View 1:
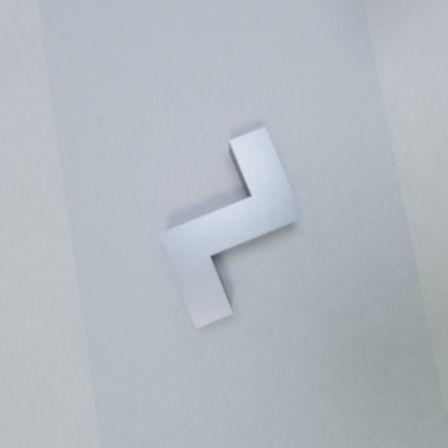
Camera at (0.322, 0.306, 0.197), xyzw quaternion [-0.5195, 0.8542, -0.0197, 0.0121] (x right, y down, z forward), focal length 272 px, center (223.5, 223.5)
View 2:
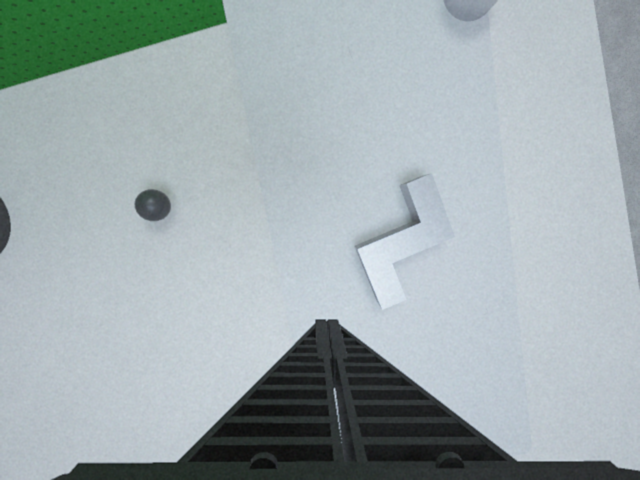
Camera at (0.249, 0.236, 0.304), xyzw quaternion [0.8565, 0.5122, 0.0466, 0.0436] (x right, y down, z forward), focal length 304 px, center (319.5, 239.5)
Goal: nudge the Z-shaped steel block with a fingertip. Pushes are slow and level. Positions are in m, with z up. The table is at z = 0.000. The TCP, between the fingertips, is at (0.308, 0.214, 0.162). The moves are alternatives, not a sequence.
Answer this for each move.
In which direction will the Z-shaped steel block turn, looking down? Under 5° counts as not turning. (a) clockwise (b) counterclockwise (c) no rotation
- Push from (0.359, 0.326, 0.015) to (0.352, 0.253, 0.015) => a
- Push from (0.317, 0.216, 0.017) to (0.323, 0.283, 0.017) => c
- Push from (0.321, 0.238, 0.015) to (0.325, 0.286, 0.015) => c
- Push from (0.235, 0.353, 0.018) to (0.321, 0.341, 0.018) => a
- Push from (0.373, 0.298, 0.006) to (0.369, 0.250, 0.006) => a
